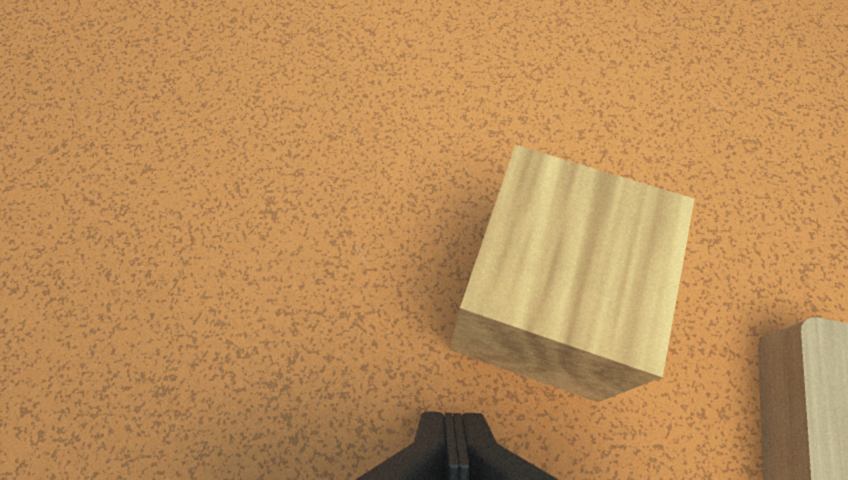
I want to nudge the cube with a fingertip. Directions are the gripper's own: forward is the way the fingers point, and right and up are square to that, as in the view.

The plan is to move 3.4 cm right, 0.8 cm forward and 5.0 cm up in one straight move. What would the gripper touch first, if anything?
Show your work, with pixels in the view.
Path of the gripper's tip: [451, 442] to [565, 276]
Height above the table: 0.8 cm to 2.5 cm
After 1.9 cm, a finger hits the cube at [517, 360].
Answer: The cube
